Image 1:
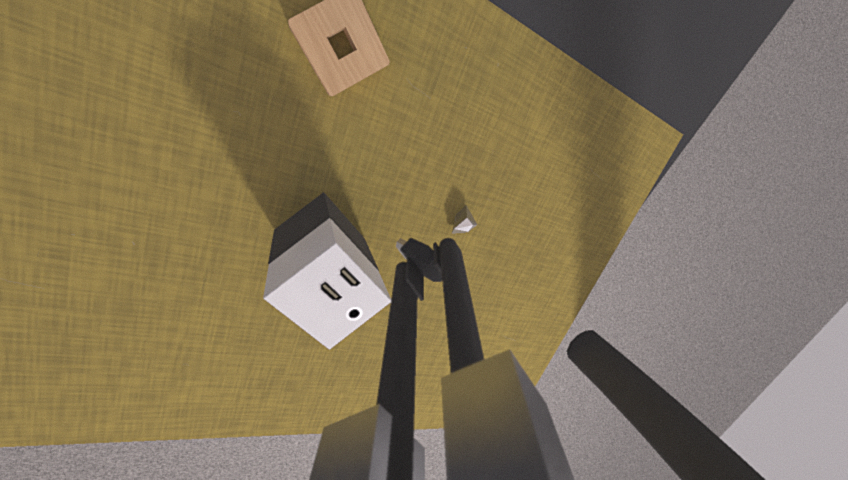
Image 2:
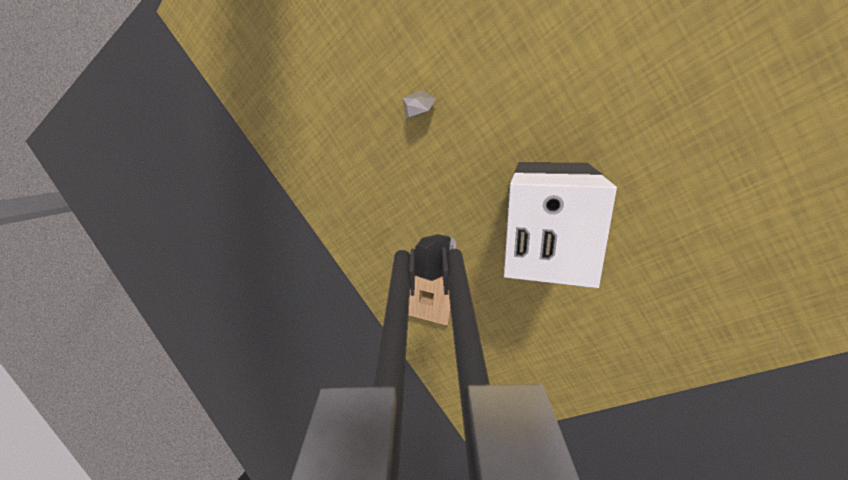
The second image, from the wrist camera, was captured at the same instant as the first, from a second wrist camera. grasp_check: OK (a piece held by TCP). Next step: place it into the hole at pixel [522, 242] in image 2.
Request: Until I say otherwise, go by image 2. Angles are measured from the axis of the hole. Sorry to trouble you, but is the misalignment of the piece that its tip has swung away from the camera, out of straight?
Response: Yes
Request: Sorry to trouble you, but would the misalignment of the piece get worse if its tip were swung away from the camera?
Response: Yes
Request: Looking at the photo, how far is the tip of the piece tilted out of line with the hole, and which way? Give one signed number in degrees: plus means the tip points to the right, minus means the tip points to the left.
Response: 19°
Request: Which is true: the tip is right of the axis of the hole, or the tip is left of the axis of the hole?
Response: left
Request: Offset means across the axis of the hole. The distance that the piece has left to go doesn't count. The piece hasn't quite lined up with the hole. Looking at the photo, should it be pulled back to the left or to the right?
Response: It should be pulled back to the right.
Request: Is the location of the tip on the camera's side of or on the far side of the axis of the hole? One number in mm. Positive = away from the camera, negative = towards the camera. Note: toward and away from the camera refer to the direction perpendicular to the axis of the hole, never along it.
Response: 12
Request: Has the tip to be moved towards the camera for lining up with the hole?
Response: yes
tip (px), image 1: (403, 249)
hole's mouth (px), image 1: (349, 277)
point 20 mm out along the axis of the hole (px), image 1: (354, 297)
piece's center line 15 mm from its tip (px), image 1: (421, 259)
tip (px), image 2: (452, 251)
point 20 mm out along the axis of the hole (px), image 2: (520, 256)
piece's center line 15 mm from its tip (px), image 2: (436, 256)
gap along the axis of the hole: 16 mm
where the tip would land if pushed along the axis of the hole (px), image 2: (458, 241)
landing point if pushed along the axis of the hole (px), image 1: (395, 237)
